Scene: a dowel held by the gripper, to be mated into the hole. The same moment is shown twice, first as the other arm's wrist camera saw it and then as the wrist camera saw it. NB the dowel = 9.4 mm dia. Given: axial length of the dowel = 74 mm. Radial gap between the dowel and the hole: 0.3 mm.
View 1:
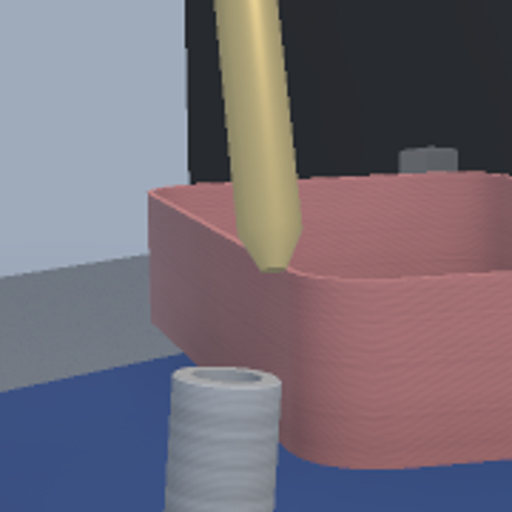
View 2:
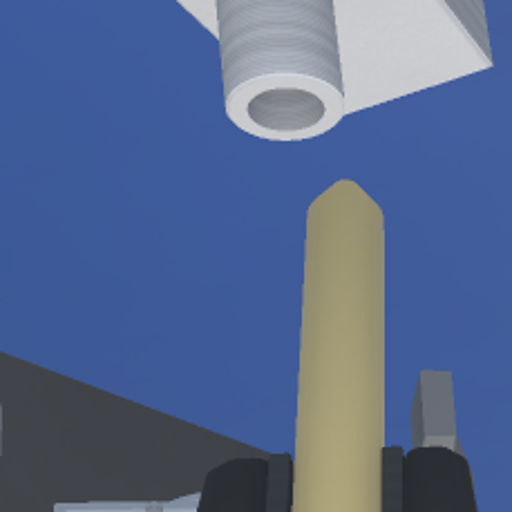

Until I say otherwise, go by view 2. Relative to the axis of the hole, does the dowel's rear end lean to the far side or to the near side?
Near side
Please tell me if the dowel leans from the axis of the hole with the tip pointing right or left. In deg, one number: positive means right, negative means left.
5
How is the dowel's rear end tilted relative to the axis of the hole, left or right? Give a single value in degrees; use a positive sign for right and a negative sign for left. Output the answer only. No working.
-5
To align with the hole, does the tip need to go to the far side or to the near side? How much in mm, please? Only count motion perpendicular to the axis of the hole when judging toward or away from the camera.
Far side, 3.7 mm
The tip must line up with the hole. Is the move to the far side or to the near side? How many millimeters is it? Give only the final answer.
Far side, 3.7 mm
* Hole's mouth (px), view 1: (227, 375)
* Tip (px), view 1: (273, 270)
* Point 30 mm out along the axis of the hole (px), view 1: (240, 162)
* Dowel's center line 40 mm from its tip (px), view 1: (247, 12)
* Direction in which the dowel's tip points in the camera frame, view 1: [0.08, 0.95, -0.31]
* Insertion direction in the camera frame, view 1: [-0.06, 1.00, 0.05]
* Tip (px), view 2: (346, 191)
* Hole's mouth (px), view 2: (286, 110)
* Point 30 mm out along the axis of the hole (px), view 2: (307, 315)
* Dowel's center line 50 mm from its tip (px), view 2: (339, 489)
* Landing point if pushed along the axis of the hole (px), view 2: (334, 91)
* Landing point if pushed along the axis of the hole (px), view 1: (267, 372)
